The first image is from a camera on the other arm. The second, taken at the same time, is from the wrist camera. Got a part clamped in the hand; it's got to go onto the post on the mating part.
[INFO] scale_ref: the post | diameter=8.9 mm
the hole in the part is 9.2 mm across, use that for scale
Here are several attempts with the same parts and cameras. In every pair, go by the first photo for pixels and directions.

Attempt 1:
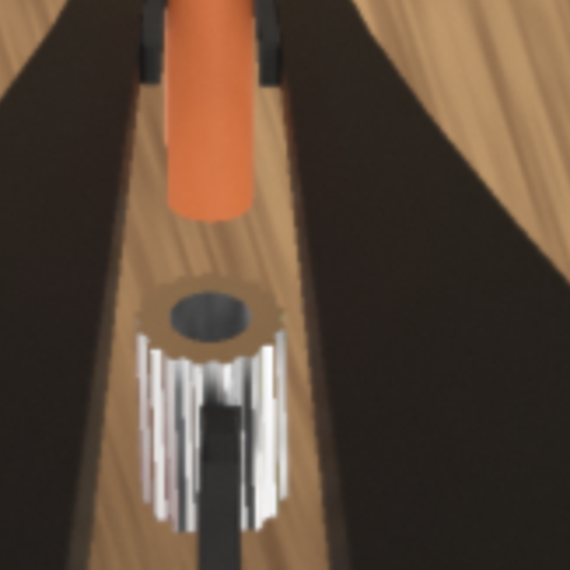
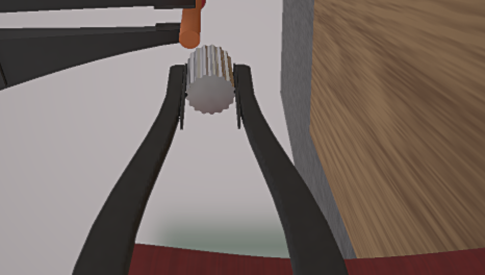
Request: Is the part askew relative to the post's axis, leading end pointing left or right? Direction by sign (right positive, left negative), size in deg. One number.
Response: -2
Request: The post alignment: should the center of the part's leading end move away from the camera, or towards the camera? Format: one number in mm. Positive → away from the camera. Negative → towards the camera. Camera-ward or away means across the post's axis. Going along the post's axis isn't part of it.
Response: -8.2
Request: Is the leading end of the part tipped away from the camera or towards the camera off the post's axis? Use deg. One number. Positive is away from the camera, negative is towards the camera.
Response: -1
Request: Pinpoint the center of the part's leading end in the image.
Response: (210, 316)
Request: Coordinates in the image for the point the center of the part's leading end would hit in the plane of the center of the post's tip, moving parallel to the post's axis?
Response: (210, 161)

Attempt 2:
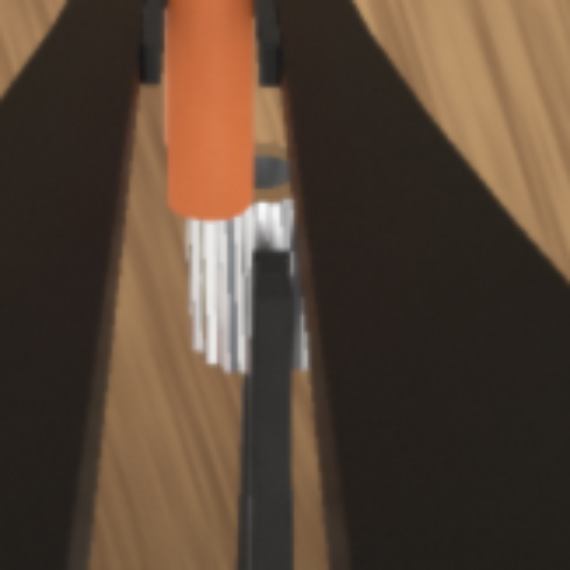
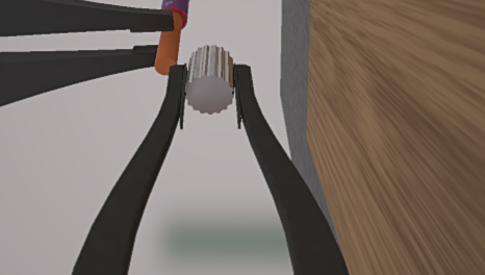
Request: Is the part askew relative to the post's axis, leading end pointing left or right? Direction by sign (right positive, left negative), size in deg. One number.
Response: -2
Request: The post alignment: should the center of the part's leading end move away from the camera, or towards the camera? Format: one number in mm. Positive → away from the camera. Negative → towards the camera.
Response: -18.5
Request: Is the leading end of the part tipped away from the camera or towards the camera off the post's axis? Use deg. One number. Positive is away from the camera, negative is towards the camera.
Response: 2
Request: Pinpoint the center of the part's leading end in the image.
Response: (256, 171)
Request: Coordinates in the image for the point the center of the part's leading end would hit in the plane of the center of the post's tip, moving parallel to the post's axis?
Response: (257, 121)

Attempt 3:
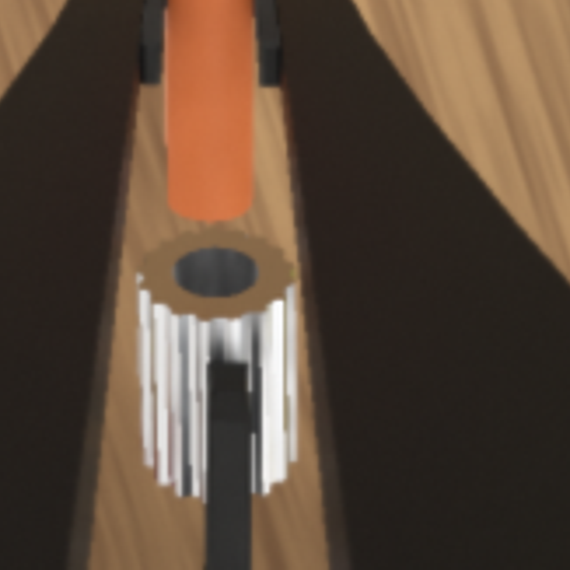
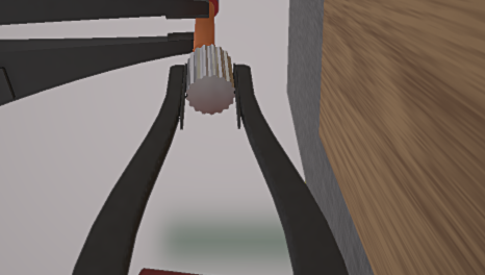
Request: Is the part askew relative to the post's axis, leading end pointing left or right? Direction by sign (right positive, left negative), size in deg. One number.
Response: -1
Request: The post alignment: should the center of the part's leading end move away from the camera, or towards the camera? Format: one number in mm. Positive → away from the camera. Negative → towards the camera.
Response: -2.1
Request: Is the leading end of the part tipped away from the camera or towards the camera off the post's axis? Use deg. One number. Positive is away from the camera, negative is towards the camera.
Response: -1
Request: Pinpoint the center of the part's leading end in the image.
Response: (215, 271)
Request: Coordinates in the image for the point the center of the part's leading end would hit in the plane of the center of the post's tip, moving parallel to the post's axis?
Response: (216, 188)

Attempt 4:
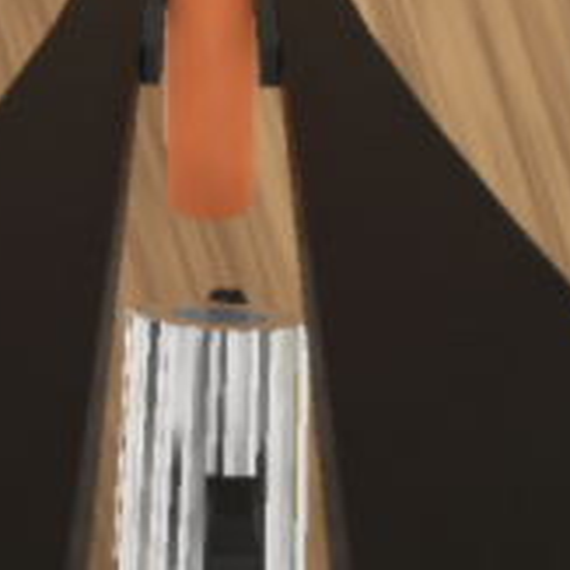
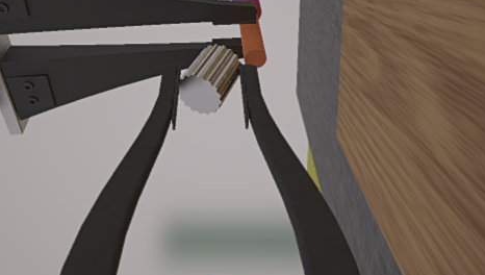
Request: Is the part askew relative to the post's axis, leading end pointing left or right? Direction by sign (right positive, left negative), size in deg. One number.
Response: 2
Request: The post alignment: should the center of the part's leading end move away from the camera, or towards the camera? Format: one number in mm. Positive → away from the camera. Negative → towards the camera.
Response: 13.7
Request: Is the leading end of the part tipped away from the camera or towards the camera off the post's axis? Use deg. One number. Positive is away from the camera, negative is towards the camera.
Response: 24
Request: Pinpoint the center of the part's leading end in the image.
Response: (218, 315)
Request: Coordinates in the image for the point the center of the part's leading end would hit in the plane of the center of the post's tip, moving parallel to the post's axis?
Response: (218, 273)

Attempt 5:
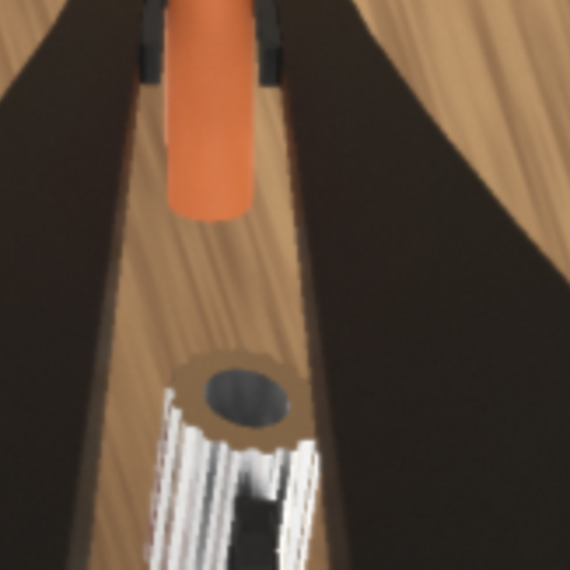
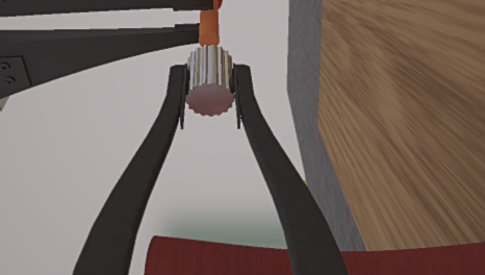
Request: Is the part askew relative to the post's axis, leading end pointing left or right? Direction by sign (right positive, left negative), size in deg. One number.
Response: 7
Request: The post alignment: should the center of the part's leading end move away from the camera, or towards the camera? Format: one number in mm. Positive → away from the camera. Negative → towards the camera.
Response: -0.4
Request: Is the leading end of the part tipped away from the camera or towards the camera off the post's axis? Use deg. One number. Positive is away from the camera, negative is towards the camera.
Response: 0
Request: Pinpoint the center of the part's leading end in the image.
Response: (246, 397)
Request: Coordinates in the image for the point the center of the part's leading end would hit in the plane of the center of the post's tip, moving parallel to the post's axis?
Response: (247, 197)

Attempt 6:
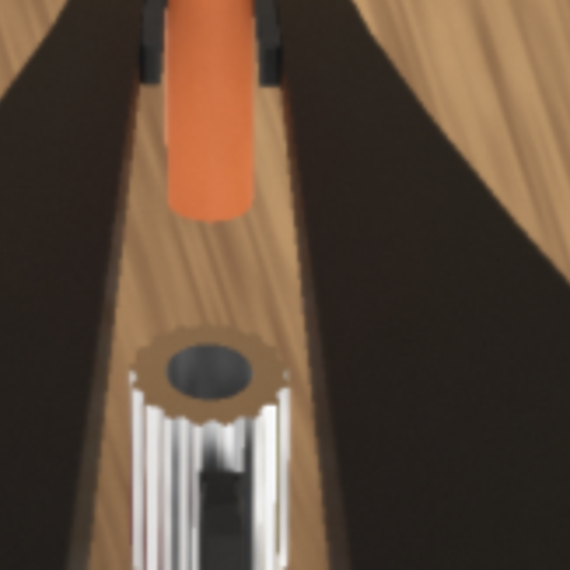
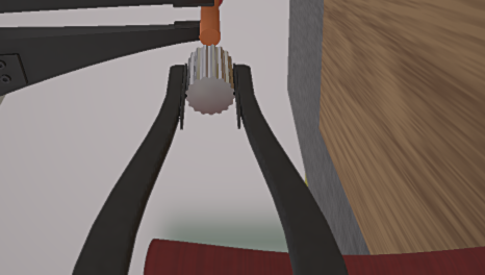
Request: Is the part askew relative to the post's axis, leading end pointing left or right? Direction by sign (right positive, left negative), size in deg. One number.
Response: 0
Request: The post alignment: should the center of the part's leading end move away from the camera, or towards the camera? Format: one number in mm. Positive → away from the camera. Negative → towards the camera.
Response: 0.0
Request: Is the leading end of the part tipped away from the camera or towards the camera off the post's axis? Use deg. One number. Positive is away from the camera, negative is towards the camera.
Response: 0
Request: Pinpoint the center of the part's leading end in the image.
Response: (209, 371)
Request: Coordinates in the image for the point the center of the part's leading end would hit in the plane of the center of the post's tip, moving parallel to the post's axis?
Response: (209, 198)
